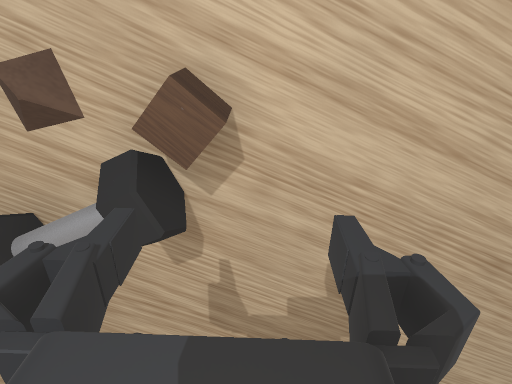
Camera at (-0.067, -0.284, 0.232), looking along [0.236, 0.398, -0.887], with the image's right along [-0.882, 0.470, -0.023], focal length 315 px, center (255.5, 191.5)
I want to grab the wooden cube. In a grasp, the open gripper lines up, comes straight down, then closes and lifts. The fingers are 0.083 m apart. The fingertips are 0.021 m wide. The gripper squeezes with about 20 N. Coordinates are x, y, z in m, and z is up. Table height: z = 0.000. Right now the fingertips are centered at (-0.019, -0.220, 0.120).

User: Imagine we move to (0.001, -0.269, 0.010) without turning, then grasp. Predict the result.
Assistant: It's held firmly, and lifts cleanly.

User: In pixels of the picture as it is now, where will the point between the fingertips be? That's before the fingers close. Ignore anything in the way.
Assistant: (187, 100)

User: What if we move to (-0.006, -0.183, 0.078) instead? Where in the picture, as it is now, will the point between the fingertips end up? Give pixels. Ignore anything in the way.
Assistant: (251, 245)

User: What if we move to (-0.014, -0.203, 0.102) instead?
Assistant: (244, 239)

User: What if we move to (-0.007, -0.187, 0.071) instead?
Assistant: (250, 233)

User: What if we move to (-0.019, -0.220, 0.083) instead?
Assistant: (240, 192)
